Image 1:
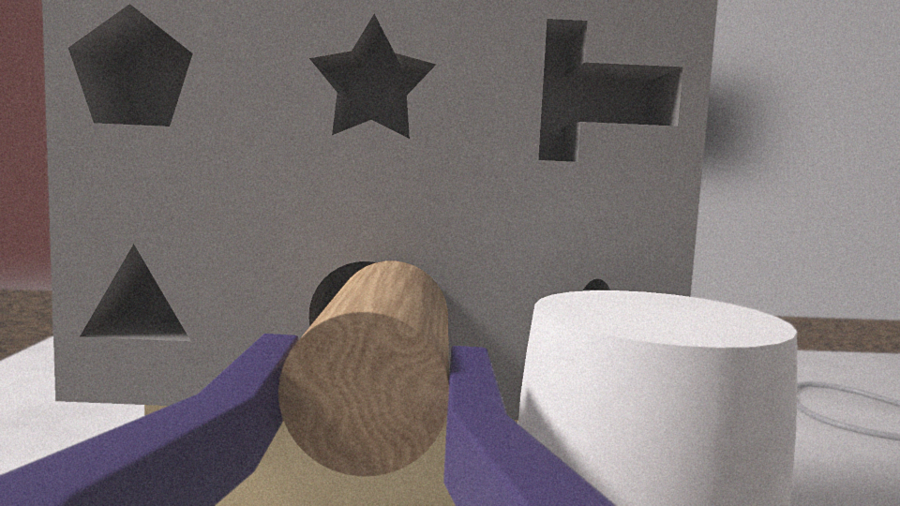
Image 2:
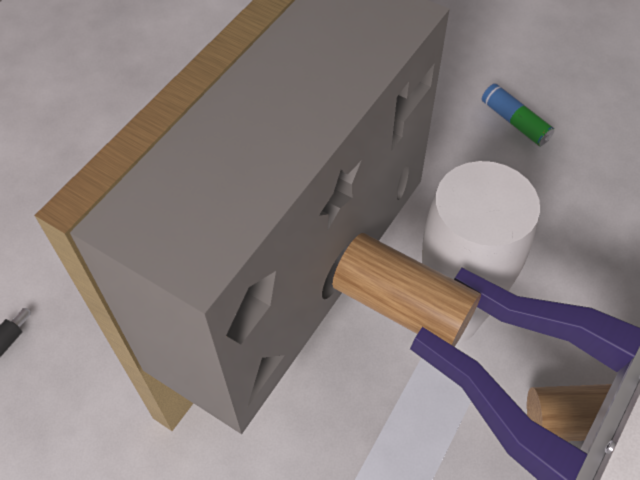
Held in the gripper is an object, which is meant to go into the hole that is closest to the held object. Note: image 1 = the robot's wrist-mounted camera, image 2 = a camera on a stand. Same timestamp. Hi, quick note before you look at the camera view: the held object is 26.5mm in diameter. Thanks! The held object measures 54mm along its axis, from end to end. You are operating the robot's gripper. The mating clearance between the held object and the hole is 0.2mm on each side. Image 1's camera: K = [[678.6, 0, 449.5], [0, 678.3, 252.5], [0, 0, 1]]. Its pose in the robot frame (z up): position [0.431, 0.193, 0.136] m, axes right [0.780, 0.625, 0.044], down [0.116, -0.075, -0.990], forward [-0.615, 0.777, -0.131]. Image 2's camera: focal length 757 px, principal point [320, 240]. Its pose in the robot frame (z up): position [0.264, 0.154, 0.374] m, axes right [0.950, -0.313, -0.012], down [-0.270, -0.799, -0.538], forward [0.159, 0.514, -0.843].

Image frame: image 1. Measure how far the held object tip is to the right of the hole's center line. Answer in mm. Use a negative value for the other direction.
6
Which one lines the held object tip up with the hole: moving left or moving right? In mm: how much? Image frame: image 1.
left, 6 mm
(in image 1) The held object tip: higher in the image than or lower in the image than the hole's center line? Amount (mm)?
0 mm
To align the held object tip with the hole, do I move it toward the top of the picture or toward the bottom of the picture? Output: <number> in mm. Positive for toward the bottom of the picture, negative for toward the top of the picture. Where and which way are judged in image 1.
0
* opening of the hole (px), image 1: [365, 317]
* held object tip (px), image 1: [391, 316]
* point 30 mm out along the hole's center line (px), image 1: [347, 352]
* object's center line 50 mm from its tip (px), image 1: [367, 386]
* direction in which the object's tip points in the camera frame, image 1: [-0.01, -0.13, 0.99]
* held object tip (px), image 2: [349, 260]
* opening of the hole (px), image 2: [339, 271]
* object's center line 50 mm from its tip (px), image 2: [455, 317]
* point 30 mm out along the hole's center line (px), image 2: [401, 305]
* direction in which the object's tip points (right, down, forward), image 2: [-0.84, -0.45, 0.30]
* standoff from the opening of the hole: 1 mm
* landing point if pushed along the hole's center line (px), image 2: [346, 259]
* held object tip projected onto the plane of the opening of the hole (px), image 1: [392, 315]
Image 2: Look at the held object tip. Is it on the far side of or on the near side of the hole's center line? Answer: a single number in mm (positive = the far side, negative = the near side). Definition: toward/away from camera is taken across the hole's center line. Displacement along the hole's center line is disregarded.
2
